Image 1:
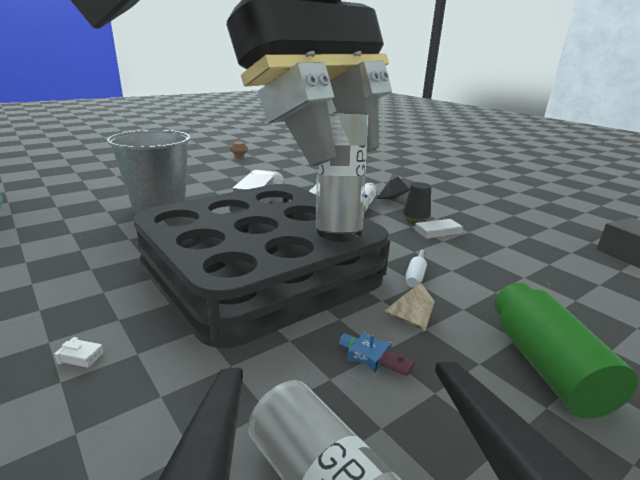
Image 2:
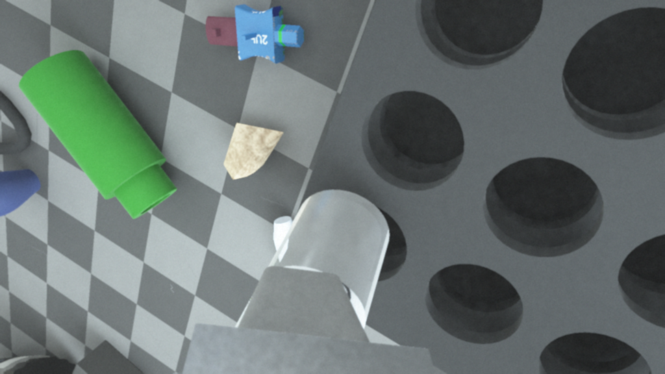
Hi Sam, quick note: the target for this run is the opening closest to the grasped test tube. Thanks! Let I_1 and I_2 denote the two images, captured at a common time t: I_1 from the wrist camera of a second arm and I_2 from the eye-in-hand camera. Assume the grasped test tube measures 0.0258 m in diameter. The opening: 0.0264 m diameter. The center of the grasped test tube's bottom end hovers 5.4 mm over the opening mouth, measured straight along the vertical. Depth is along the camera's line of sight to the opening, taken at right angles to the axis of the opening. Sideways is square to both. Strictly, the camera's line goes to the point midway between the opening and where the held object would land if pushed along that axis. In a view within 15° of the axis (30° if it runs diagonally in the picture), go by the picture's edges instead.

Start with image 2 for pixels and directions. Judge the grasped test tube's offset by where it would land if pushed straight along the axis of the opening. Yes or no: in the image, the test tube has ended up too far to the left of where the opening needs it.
Yes
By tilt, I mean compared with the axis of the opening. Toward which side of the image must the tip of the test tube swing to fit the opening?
Right
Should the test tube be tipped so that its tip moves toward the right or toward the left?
Its tip should move toward the right.
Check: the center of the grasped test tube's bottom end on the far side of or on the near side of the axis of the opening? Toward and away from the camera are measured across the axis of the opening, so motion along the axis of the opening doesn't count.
Near side
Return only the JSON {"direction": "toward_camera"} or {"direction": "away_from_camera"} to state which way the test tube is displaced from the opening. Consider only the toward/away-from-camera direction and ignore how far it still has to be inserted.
{"direction": "toward_camera"}
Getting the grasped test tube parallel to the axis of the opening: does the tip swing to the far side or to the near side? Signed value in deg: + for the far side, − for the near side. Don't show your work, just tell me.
5
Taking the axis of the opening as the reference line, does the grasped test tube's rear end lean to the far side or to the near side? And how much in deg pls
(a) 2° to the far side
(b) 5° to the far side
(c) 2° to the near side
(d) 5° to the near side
b
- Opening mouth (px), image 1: (339, 231)
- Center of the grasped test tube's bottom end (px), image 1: (339, 229)
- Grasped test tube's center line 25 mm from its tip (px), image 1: (340, 183)
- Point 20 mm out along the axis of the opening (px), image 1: (341, 198)
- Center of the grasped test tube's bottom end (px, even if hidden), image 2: (343, 226)
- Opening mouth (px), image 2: (362, 242)
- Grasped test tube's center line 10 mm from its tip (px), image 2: (333, 250)
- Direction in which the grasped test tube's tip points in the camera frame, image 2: [0.27, -0.56, 0.78]
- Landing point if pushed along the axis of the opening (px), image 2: (350, 217)
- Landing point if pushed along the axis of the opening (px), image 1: (338, 238)
